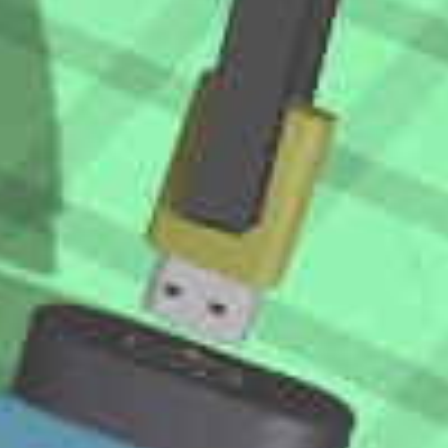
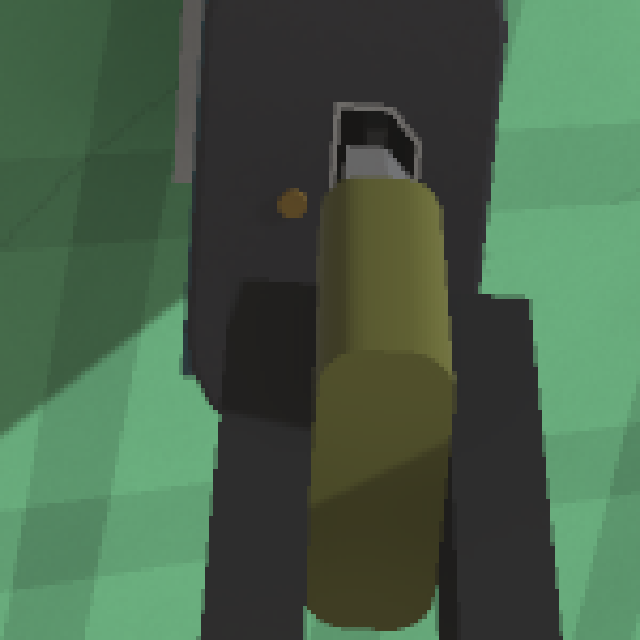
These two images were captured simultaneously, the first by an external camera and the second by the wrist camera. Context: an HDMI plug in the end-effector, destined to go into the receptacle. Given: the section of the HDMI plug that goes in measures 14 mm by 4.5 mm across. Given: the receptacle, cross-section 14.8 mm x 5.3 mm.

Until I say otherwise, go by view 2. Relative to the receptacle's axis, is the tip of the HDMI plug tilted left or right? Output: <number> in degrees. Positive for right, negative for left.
-0.3

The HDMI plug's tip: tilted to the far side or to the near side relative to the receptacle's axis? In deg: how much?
2.4° to the far side

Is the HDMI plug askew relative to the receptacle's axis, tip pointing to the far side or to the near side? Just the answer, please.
Far side

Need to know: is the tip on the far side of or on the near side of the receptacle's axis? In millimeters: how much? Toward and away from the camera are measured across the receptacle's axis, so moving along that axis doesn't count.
0.1 mm to the far side
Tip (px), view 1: (189,326)
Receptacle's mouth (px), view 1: (180,360)
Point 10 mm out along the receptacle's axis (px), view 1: (201,289)
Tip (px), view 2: (371,241)
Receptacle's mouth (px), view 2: (371,207)
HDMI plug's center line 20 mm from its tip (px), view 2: (374,384)
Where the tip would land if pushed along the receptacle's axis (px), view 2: (371,208)
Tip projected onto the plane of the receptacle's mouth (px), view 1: (179,360)

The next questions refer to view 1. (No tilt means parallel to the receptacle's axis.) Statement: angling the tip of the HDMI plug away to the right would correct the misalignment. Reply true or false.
true

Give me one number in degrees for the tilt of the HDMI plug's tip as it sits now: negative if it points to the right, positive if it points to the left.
+2.3°
